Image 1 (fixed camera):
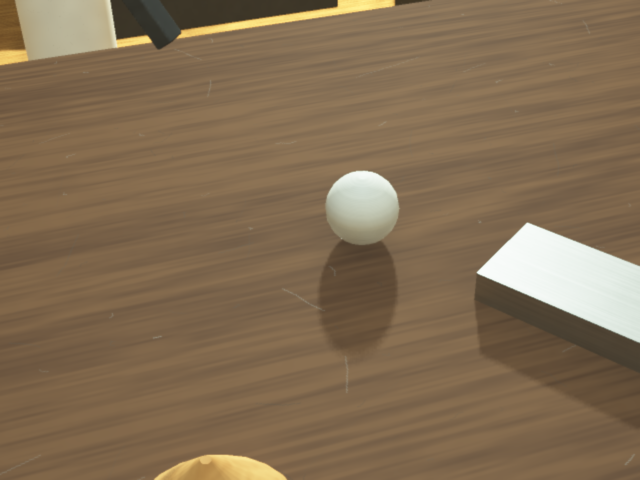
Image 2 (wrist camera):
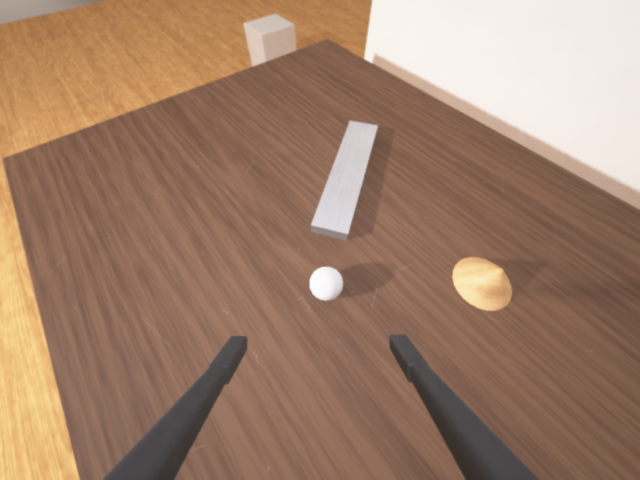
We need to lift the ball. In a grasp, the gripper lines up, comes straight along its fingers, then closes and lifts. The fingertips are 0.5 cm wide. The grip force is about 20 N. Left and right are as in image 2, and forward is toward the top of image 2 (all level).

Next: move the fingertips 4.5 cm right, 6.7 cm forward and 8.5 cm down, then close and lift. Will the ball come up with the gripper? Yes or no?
No

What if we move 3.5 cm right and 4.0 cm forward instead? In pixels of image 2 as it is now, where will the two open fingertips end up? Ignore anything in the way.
(313, 275) and (436, 274)

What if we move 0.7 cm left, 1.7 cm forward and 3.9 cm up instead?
(215, 288) and (389, 287)

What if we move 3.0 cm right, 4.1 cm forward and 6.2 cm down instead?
(308, 302) and (399, 301)

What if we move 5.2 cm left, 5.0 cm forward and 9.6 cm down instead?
(225, 303) and (304, 302)
